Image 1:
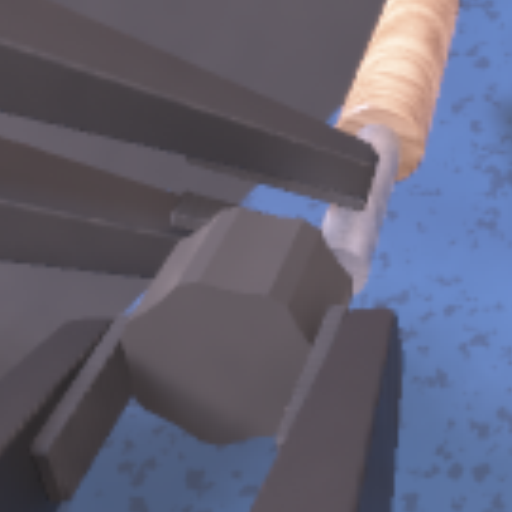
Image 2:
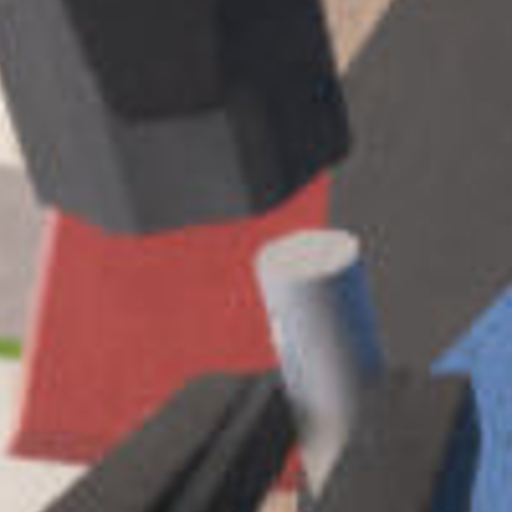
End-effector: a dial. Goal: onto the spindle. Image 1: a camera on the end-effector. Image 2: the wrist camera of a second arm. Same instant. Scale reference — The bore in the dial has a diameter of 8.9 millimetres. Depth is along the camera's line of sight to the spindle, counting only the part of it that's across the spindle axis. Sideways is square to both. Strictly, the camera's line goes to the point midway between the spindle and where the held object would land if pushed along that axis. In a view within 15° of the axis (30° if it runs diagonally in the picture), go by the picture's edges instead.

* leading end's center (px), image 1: (263, 283)
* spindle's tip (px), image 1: (336, 273)
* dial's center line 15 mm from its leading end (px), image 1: (233, 344)
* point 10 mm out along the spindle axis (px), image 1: (325, 308)
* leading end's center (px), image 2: (198, 161)
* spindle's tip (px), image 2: (308, 253)
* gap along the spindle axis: 13.3 mm
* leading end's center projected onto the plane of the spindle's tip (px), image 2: (235, 306)
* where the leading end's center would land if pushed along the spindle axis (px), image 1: (282, 237)

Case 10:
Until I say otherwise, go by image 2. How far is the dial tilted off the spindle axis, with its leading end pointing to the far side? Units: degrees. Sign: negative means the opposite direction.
2

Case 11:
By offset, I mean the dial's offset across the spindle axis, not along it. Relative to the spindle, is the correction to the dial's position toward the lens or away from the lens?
Away from the lens

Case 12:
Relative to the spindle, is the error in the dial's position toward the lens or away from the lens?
Toward the lens

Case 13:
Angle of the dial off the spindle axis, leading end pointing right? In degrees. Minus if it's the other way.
0

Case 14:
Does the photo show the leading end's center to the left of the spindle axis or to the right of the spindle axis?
left

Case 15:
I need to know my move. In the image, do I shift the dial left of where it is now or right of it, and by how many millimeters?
Right of it, 6.6 mm

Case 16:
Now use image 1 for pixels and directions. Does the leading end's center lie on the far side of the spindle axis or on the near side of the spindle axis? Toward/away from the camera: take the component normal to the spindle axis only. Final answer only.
near side
